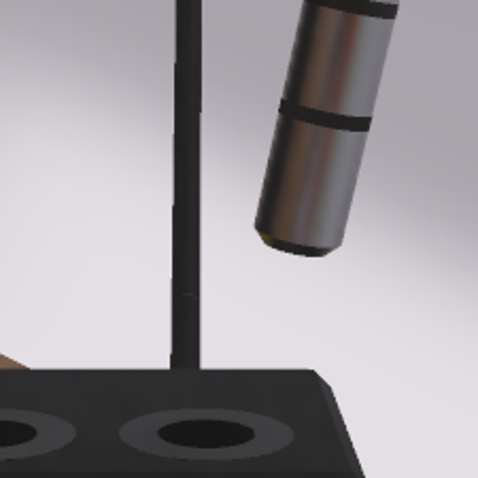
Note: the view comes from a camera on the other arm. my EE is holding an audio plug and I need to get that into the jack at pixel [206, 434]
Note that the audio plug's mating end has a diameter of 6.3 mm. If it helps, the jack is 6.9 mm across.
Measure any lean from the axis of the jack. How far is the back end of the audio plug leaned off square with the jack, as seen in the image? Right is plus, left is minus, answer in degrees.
11°
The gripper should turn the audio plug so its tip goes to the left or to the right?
So the tip goes to the right.
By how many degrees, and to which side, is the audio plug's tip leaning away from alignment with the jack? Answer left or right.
11 degrees, left
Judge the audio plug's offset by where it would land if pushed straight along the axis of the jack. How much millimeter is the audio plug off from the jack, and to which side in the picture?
5.8 mm to the right
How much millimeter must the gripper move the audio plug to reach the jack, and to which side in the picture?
5.8 mm to the left
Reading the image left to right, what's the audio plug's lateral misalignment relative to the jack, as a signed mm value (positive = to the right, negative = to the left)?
+5.8 mm
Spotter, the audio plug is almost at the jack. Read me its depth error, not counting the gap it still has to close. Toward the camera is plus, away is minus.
-6.0 mm
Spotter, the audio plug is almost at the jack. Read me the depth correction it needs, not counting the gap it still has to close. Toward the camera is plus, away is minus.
+6.0 mm
